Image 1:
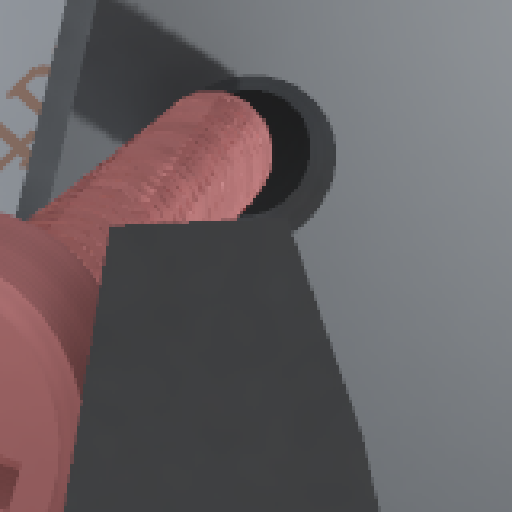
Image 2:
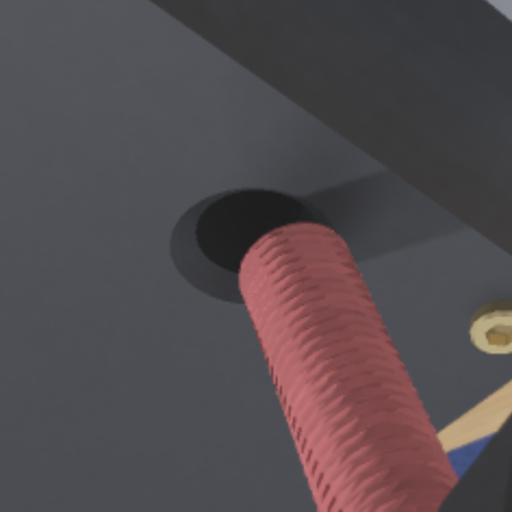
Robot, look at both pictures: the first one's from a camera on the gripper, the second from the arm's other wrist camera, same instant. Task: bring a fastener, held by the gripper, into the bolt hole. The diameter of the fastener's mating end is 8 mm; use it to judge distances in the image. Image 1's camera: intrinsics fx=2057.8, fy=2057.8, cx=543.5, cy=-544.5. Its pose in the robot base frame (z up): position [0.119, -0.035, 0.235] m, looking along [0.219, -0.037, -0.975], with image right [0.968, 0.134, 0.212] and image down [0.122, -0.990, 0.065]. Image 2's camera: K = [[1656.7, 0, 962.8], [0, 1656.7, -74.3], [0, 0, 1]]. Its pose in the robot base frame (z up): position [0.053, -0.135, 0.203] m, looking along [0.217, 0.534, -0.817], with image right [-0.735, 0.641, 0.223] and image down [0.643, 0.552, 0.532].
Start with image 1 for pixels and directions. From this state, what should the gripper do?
Swing the fastener's back end 16.9° to the right and 11.8° away from the viewer, pivoting on its tip. Move the fastener 2 mm to the right and 3 mm away from the viewer. Then push it straight in.

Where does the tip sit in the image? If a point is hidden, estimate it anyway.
(214, 151)

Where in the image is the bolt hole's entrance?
(247, 162)

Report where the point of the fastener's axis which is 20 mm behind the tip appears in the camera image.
(116, 242)

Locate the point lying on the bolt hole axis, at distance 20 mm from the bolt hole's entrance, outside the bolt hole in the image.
(272, 303)

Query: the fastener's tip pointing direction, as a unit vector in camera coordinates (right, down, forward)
[0.11, 0.09, 0.99]

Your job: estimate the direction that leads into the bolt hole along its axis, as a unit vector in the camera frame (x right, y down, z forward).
[-0.21, -0.07, 0.98]

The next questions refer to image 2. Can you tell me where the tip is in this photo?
(294, 266)

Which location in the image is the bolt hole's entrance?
(255, 247)

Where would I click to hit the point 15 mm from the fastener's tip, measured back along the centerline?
(340, 379)

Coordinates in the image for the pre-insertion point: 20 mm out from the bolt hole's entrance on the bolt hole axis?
(216, 458)

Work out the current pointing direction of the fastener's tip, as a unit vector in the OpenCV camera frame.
[-0.52, -0.34, 0.78]

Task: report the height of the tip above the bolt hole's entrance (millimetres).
3

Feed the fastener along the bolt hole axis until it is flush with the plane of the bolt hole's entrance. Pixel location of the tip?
(298, 238)

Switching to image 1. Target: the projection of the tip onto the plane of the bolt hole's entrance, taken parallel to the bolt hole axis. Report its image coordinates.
(211, 132)
